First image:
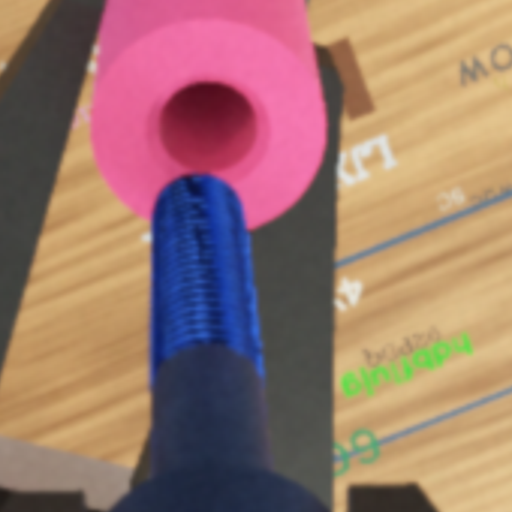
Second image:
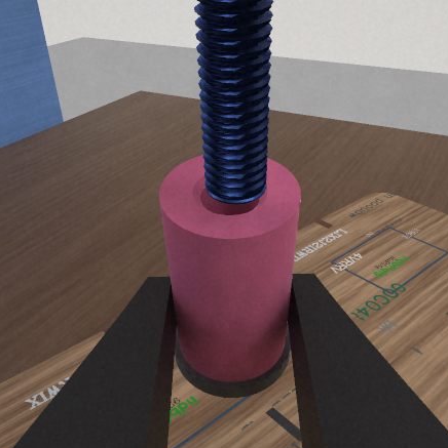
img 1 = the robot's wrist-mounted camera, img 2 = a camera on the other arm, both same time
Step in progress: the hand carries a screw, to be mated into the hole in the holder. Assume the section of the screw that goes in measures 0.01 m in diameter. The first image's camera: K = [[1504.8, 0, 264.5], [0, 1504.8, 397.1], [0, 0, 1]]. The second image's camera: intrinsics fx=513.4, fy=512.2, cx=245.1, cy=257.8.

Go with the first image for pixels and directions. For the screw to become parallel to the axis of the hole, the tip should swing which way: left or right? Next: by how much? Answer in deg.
Right, 1 deg
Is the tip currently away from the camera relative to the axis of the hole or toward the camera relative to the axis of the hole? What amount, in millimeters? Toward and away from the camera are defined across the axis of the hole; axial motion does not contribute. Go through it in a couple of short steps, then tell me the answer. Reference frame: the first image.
The first image: tip at (197, 213), hole at (208, 132)
The second image: tip at (236, 188), hole at (230, 190)
Let g be the gap along the axis, d the offset away from the first image's camera, and s the offset to the right in the first image
s ≈ -1.3 mm
In the first image it looks 8.3 mm out along the axis: 0.43 g + 0.9 d + 0.01 s = 8.3
In the second image it looks 0.4 mm out along the axis: 0.79 g - 0.57 d + 0.21 s = 0.4
Solving: g = 5.6 mm, d = 6.6 mm
=> Away, 6.6 mm
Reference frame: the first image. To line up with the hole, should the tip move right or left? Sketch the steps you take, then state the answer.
Tip at (197, 213), hole at (208, 132)
Gap along the axis ≈ 5.6 mm
Pushed straight in, it lands at (197, 188)
Its miss has a component of 12.6 px left
Scale that way ≈ 9.38 px/mm
Offset = 12.6 / 9.38 = 1.3 mm
=> Right
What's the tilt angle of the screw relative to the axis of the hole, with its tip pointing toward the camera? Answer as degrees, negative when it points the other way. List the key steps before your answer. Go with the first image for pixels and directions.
If it were straight, the screw would be seen about 29° from end-on
It's seen about 25° from end-on
Its tail end leans 29 - 25 = 4° toward the camera, so its tip points away from the camera
=> -4
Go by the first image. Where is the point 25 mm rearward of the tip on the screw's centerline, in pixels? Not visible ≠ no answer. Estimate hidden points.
(204, 331)
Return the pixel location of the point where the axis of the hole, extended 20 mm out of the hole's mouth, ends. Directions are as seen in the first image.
(211, 225)
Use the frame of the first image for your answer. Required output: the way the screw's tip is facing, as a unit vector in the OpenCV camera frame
[-0.06, -0.53, 0.84]
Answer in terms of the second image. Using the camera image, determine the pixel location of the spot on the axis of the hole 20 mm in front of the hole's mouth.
(228, 83)
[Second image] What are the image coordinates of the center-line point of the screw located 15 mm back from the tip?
(234, 98)
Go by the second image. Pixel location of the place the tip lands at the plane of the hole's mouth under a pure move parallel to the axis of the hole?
(236, 215)
